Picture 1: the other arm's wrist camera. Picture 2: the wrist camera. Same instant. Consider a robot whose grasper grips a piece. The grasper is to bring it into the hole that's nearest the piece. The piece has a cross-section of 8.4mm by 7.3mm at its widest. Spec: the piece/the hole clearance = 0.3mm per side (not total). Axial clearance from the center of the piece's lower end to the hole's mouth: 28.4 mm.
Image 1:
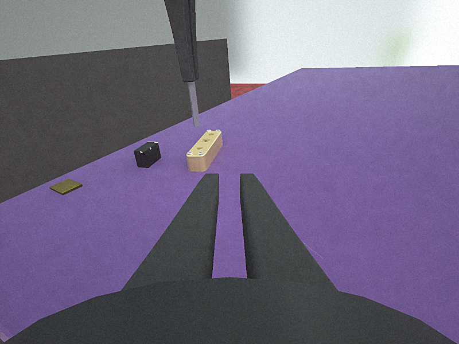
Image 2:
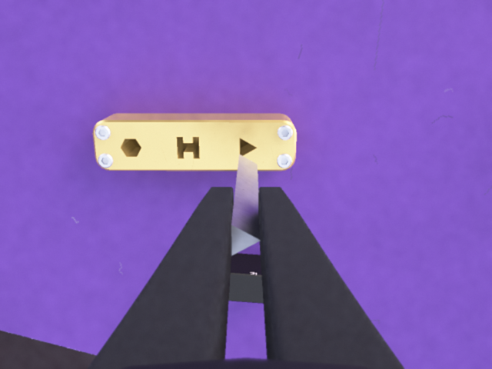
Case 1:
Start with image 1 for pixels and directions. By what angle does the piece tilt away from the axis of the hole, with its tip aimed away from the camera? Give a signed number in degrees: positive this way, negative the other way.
0
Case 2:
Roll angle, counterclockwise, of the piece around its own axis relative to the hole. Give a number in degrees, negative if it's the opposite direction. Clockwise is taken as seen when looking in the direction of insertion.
0
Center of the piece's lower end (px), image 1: x=196, y=126
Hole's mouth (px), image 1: x=199, y=148
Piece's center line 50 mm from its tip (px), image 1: x=190, y=83
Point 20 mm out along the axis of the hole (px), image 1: x=197, y=133
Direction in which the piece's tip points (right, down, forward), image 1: [0.08, 0.90, 0.44]
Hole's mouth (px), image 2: x=245, y=147
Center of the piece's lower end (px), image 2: x=245, y=164
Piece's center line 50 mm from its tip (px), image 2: x=242, y=208
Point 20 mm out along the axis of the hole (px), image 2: x=245, y=158
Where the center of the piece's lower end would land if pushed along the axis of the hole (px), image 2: x=245, y=148
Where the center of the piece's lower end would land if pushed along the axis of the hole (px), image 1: x=199, y=148
